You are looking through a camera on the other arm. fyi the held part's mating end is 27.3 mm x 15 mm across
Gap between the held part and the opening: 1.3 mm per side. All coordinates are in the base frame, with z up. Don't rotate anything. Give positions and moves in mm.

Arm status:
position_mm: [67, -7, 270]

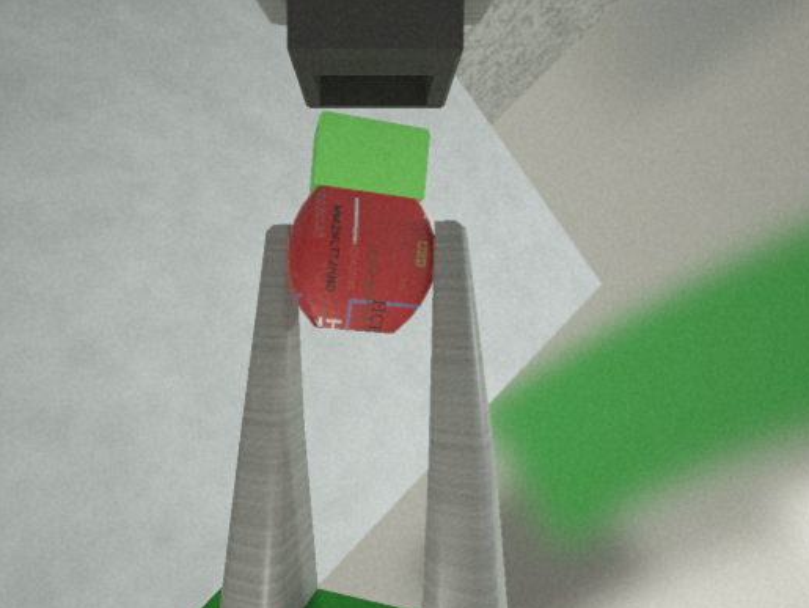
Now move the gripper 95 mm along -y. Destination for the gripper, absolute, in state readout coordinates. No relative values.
[67, -102, 270]
